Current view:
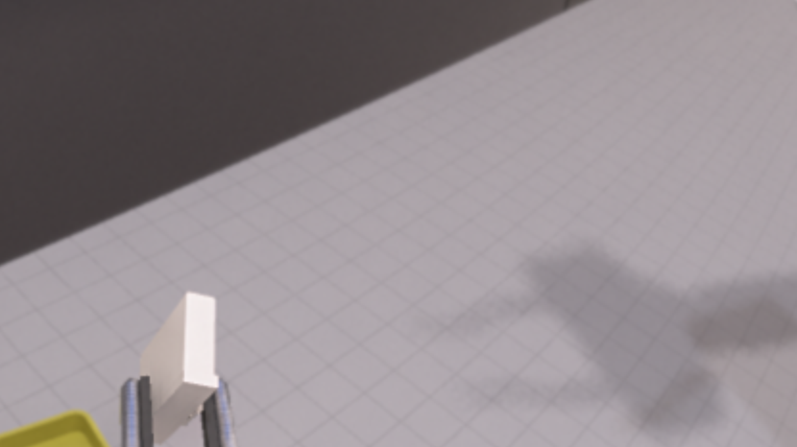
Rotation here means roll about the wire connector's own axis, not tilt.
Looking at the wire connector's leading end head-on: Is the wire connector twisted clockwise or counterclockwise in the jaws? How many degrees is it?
counterclockwise, 17°

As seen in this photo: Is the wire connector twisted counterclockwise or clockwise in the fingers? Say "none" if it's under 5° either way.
clockwise
